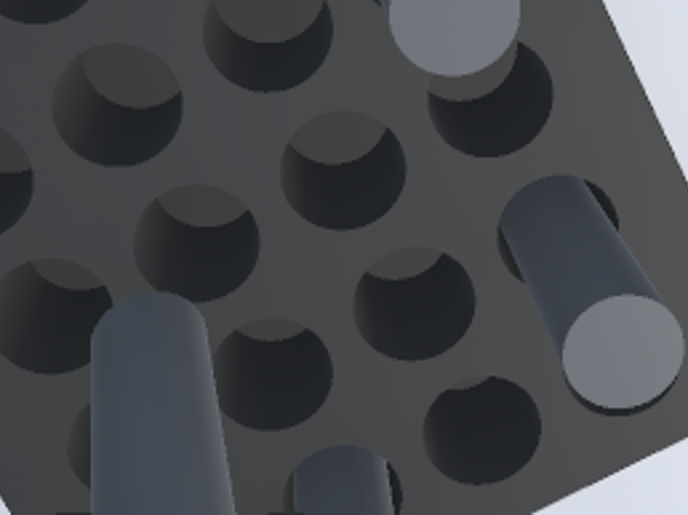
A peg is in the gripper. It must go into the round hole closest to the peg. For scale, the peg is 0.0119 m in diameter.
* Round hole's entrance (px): (196, 244)
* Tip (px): (149, 340)
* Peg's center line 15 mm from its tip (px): (158, 458)
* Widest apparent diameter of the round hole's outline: 127 px
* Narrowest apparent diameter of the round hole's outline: 117 px
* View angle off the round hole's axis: 29.2°
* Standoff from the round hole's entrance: 1.20 cm
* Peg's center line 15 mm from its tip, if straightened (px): (128, 442)
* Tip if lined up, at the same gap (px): (187, 303)
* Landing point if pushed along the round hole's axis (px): (161, 277)
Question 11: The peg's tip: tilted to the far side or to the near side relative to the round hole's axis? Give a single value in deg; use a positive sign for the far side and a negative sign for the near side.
-5.7
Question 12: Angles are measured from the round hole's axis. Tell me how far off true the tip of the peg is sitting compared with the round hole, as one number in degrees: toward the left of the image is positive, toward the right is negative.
11.3°
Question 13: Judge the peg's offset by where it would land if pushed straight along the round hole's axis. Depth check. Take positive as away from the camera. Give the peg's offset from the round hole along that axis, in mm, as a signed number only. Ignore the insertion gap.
+4.6
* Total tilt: 12.6°
